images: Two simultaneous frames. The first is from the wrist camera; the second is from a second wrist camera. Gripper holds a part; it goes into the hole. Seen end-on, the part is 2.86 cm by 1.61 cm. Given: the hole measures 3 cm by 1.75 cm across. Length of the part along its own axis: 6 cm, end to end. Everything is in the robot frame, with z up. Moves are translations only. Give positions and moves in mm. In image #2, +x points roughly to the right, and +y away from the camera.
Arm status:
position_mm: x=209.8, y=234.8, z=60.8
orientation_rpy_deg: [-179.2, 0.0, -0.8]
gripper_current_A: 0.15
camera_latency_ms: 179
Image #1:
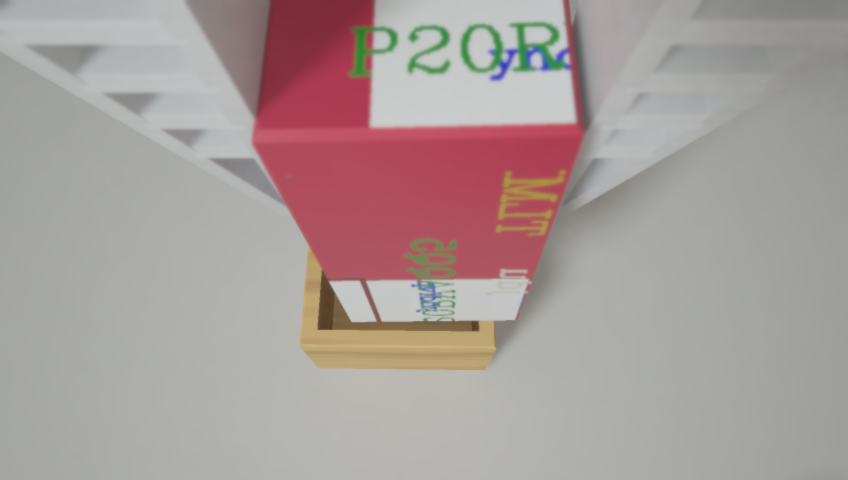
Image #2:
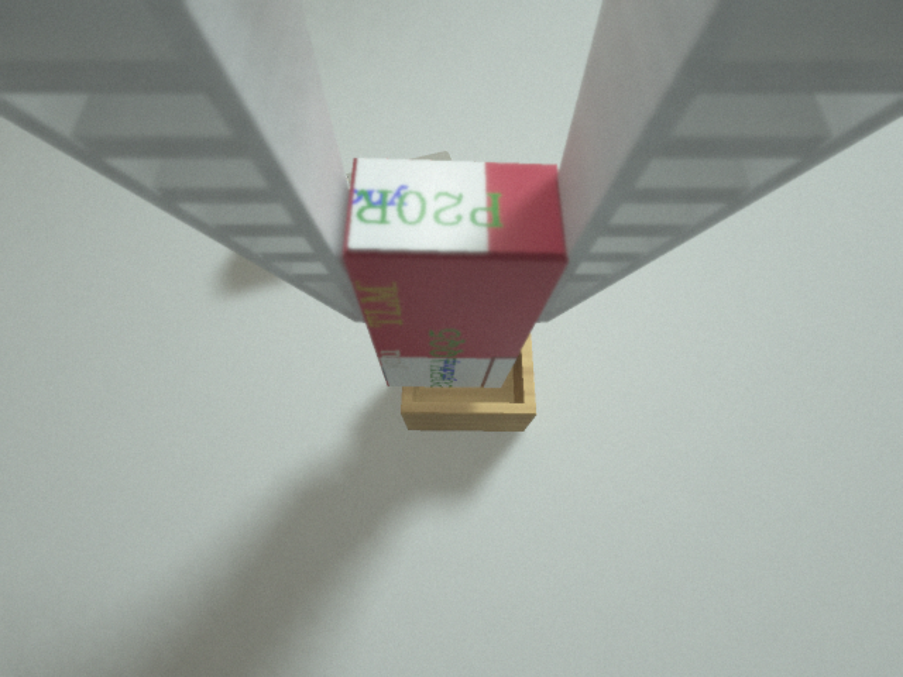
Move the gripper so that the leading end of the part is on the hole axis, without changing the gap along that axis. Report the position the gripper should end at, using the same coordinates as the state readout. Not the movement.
x=216.3, y=233.6, z=60.8

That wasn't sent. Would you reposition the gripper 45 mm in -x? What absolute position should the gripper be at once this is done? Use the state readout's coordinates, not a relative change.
x=164.8, y=234.8, z=60.8
